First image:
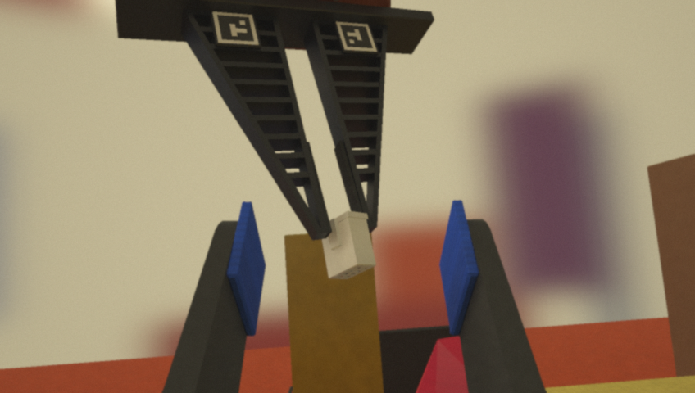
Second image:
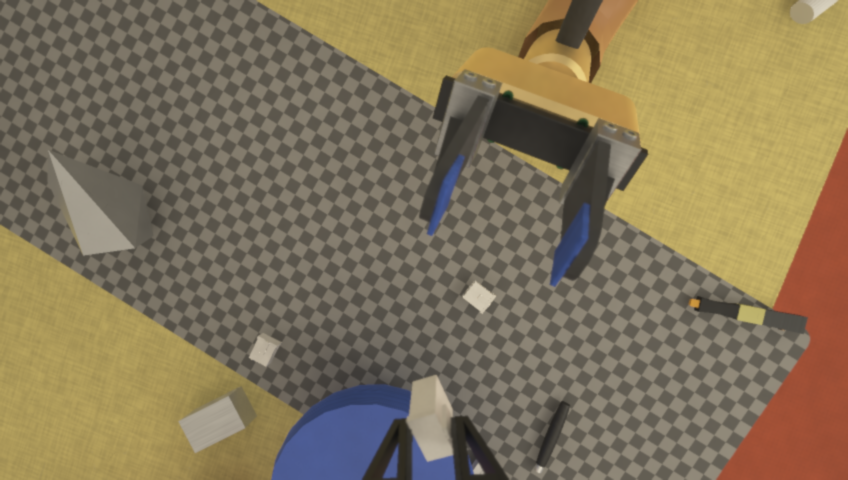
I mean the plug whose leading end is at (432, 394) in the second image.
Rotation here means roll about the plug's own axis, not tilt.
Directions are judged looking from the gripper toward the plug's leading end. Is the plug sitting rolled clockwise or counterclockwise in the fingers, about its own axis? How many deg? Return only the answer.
20 degrees counterclockwise
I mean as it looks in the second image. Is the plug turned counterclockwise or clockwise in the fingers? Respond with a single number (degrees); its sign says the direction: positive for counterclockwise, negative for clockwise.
20
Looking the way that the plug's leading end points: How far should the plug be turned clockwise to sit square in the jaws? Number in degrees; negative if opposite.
20
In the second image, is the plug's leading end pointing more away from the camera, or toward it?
Away
